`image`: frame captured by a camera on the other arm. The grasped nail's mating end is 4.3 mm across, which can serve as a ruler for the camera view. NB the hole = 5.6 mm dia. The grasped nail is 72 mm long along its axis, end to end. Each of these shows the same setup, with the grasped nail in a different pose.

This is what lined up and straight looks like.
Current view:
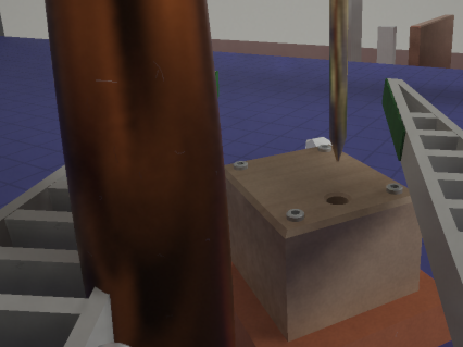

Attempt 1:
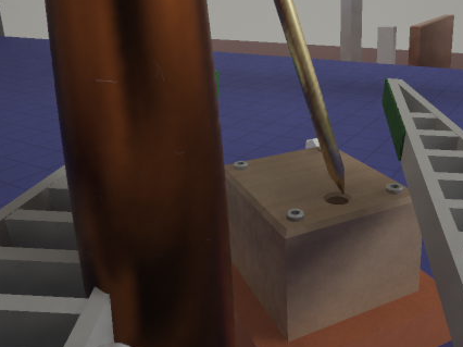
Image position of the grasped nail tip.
[343, 193]

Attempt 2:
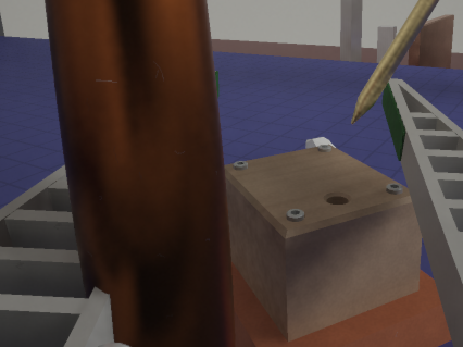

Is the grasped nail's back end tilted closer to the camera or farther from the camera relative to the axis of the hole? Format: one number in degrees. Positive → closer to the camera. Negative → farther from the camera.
-14

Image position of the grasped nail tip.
[351, 123]

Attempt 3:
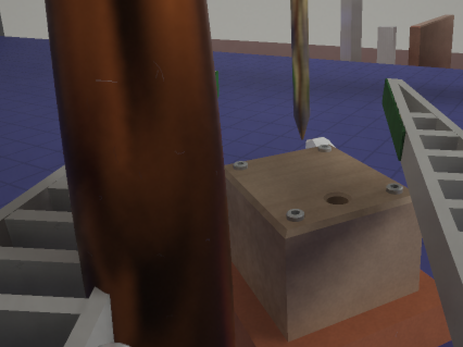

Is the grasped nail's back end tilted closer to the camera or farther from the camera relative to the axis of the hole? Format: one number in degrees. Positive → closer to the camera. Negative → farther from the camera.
0

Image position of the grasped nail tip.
[302, 139]

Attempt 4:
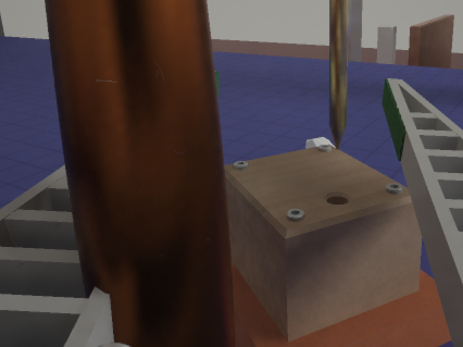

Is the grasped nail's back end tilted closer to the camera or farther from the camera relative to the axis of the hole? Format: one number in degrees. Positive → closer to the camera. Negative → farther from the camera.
0

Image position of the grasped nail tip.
[337, 149]

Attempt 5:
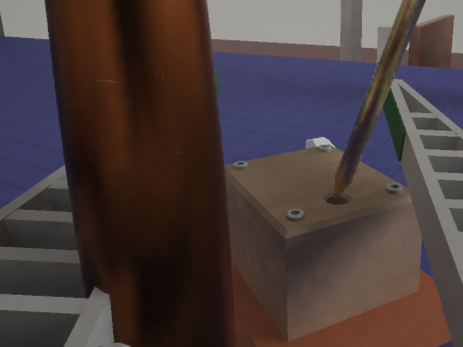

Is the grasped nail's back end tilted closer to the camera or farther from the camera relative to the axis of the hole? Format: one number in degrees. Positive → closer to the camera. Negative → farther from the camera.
13

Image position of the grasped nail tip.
[335, 198]
